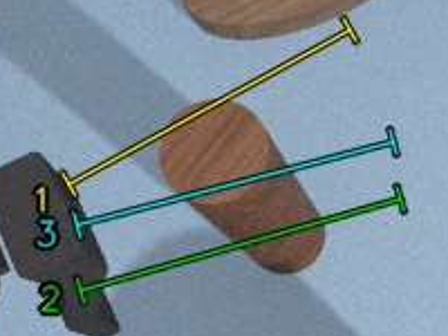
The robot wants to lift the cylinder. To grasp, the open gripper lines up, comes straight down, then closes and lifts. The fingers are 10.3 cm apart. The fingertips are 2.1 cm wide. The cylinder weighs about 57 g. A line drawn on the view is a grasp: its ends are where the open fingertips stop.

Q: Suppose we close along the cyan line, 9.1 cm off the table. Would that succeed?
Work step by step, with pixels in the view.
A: Open fingertips: (77, 225) and (393, 141)
Way in: clear.
The fingers overlap it by 2.7 cm from their tips.
Width at the pads: 3.1 cm
Once gripped, the pads press on it head-on.
Weight: about 57 g
Center of mass: (255, 200), 0.3 cm horizontally from the middle of where it's gripped
The pads can hold that.
Answer: Yes.
